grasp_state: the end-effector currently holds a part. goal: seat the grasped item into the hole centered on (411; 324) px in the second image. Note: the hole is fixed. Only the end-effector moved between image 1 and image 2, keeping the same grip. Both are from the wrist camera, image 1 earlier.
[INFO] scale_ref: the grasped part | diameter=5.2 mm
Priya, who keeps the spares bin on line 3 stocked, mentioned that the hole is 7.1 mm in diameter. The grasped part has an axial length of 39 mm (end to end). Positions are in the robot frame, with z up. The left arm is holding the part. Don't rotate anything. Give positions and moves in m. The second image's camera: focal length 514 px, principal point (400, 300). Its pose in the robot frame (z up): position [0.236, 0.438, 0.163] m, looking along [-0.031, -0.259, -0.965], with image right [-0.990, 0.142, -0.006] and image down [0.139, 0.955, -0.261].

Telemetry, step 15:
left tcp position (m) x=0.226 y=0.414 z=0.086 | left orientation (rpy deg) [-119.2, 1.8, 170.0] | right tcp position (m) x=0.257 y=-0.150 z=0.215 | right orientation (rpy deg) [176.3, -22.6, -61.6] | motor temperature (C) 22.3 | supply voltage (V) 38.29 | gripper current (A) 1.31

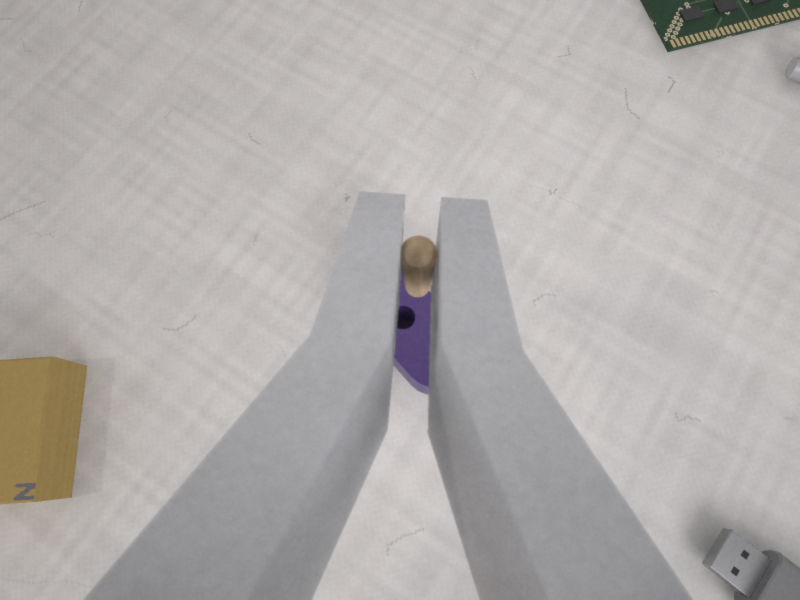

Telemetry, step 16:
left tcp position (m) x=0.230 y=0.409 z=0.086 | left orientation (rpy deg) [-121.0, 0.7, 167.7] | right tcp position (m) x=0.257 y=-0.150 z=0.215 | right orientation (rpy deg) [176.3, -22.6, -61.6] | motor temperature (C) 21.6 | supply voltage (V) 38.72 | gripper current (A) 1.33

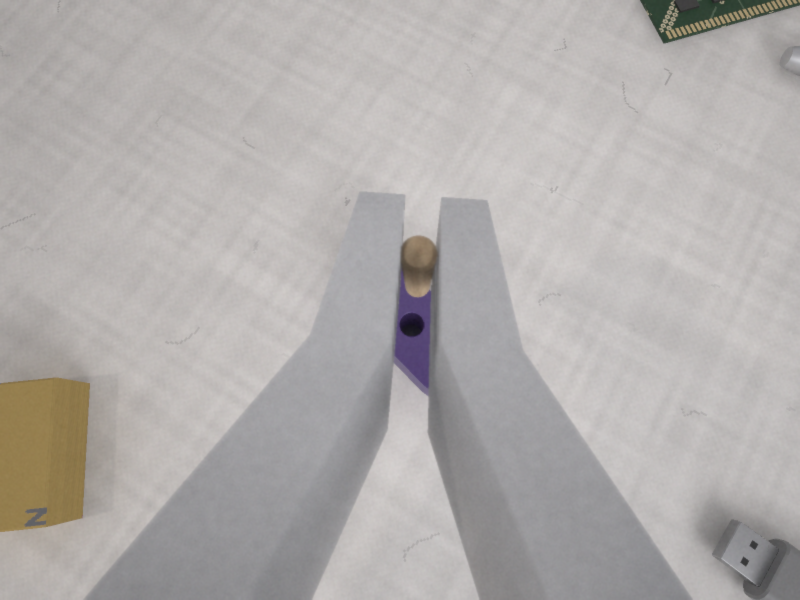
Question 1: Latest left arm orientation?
[-121.0, 0.7, 167.7]

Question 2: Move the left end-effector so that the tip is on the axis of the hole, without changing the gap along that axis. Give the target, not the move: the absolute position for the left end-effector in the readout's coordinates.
x=0.230 y=0.408 z=0.086

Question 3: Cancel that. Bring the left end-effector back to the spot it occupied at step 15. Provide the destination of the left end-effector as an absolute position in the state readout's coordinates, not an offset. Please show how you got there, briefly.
Now at x=0.230 y=0.409 z=0.086
Move by x=-0.004 y=0.005 z=0.000
x: 0.230 - 0.004 = 0.226
y: 0.409 + 0.005 = 0.414
z: 0.086 + 0.000 = 0.086
Answer: x=0.226 y=0.414 z=0.086

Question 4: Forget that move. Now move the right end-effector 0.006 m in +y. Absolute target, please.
x=0.257 y=-0.144 z=0.215
